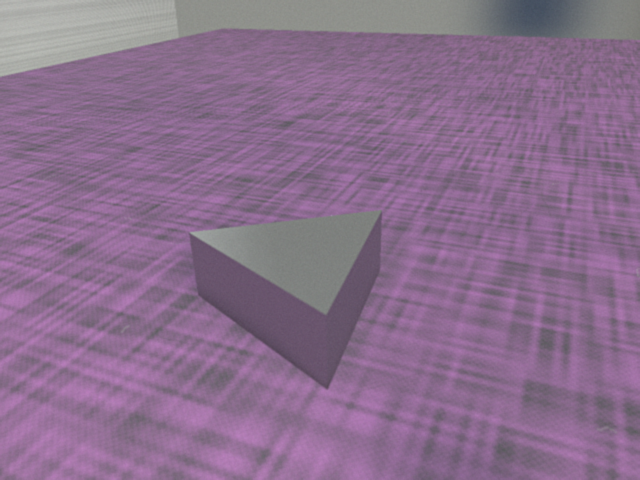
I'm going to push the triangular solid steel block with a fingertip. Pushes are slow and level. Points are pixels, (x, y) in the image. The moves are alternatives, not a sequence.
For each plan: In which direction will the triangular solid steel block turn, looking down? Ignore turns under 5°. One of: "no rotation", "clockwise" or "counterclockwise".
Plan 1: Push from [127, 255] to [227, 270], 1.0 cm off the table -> no rotation
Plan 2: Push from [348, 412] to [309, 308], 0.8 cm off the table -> no rotation
